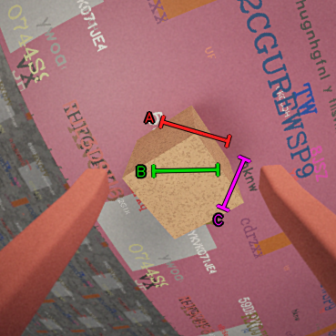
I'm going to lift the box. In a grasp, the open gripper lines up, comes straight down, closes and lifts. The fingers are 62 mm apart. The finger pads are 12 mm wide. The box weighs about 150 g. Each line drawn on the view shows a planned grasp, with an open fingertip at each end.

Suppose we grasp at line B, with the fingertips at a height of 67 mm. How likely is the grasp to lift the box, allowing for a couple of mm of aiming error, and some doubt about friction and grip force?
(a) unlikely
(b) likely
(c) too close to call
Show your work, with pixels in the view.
Open fingertips: (153, 171) and (217, 169)
Way in: a finger hits the box at (223, 177).
Answer: a
